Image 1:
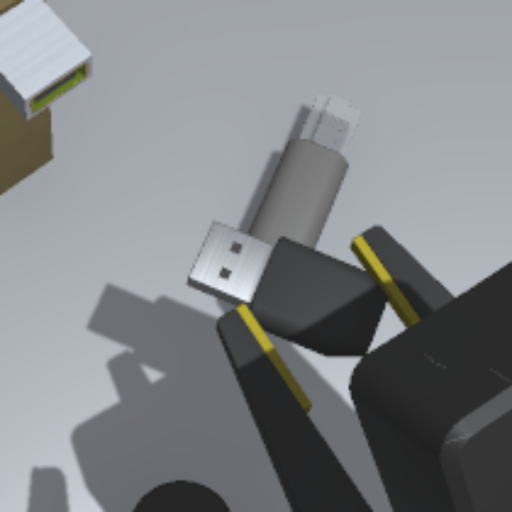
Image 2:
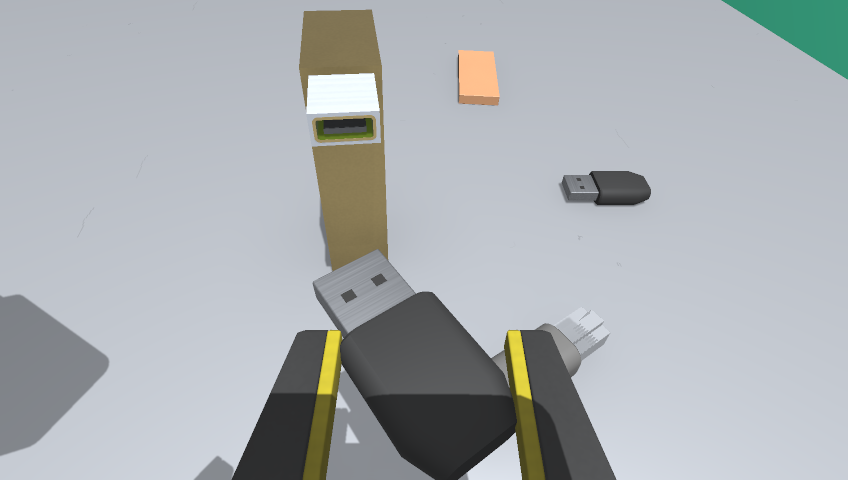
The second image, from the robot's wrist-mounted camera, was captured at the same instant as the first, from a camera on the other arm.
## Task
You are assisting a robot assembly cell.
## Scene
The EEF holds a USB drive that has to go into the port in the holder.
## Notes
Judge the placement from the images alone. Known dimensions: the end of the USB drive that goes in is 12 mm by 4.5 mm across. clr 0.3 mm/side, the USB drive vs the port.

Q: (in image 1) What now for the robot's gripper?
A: Tilt the USB drive's rear end 25° to the left and 10° nearer to the camera, pivoting on its tip. Shift the USB drive 1 mm to the right. Then slide it straight in.
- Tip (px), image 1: (200, 252)
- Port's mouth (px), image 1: (59, 87)
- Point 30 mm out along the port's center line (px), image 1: (159, 201)
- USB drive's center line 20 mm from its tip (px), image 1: (303, 295)
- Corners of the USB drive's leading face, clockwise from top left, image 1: (213, 219), (211, 228), (186, 285), (187, 277)
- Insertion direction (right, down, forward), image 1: [-0.62, -0.69, 0.37]
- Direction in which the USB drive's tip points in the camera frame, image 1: [-0.91, -0.38, 0.16]
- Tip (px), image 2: (347, 272)
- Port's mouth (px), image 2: (345, 129)
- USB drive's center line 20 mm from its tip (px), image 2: (417, 365)
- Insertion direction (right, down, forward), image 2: [-0.14, -0.71, 0.69]
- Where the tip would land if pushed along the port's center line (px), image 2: (341, 129)
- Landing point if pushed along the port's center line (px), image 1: (56, 90)
